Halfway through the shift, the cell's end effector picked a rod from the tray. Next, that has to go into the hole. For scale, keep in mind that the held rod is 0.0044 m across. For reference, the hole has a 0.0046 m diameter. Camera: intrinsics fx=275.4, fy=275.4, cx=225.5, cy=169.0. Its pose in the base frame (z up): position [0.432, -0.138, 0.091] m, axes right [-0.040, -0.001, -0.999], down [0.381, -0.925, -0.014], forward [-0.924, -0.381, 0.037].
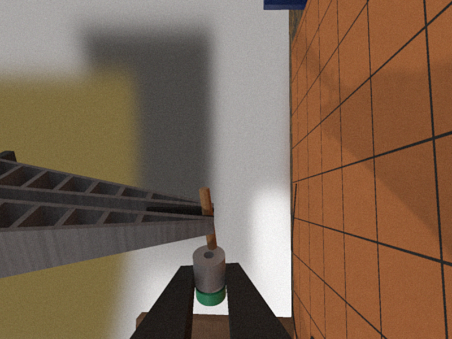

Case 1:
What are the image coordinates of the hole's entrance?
(208, 254)
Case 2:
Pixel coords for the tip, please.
(212, 247)
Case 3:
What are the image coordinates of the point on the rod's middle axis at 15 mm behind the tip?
(208, 218)
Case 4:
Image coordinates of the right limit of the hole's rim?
(214, 254)
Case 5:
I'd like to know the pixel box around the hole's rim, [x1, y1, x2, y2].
[203, 251, 214, 258]
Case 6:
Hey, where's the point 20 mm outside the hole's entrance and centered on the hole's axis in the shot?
(206, 215)
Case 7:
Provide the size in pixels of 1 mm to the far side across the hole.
1.5
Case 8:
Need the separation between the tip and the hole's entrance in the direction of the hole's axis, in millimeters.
1.7
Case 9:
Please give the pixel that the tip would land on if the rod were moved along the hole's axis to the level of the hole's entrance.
(212, 251)
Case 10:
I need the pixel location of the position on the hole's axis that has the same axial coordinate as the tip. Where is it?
(208, 251)
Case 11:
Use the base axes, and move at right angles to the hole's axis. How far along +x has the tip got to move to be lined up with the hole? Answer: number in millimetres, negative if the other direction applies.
2.6
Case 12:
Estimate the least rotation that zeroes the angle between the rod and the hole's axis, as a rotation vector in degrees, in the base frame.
[-4, 0, 0]
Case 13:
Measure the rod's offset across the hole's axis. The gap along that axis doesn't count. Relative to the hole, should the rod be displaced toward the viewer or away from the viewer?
Toward the viewer
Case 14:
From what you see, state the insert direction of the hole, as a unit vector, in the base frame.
[0.00, -1.00, -0.02]
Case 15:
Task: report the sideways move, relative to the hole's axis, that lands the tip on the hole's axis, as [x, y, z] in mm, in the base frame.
[2.6, 0.0, 1.4]
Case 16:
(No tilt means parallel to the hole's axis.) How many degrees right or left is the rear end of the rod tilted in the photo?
4° left.
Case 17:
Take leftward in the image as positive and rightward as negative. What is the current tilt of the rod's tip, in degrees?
-4°
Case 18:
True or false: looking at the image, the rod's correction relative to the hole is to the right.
False
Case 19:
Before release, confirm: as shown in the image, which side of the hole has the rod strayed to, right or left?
Right
